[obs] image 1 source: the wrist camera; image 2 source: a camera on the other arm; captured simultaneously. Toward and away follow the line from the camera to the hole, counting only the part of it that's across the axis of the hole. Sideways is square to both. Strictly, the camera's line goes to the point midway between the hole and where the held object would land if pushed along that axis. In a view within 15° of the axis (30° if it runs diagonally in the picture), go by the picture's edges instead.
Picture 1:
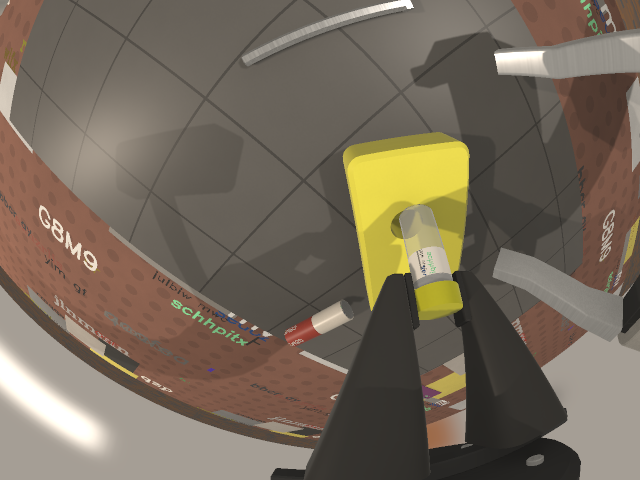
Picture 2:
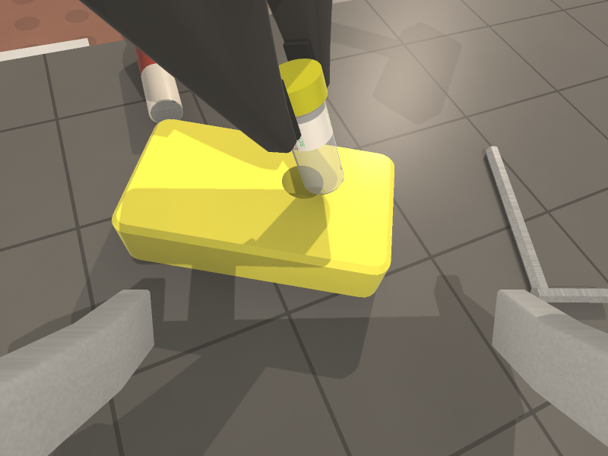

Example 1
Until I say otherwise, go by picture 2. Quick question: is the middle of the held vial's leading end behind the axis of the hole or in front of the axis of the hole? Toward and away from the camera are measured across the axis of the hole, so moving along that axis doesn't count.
in front
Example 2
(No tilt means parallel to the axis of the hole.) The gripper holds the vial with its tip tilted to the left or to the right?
The tip is tilted to the right.
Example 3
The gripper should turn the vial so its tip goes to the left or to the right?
So the tip goes to the left.
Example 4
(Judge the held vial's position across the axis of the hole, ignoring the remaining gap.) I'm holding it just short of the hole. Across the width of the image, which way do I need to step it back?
To the left.
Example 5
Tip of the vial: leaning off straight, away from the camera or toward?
Toward
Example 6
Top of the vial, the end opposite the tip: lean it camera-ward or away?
Camera-ward
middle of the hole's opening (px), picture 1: (407, 224)
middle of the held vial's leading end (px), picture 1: (415, 214)
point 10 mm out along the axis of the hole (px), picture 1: (414, 237)
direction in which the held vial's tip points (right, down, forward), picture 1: [0.00, -0.83, 0.56]
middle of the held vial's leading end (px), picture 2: (324, 181)
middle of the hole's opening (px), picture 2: (302, 181)
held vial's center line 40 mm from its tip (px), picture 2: (291, 76)
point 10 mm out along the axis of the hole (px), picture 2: (305, 163)
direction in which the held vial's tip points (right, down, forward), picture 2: [0.26, 0.63, 0.74]
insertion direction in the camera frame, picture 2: [-0.08, 0.52, 0.85]
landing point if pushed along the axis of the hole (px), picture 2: (322, 190)
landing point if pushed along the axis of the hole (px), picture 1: (411, 208)
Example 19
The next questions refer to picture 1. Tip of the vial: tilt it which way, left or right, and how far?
13.6° to the left
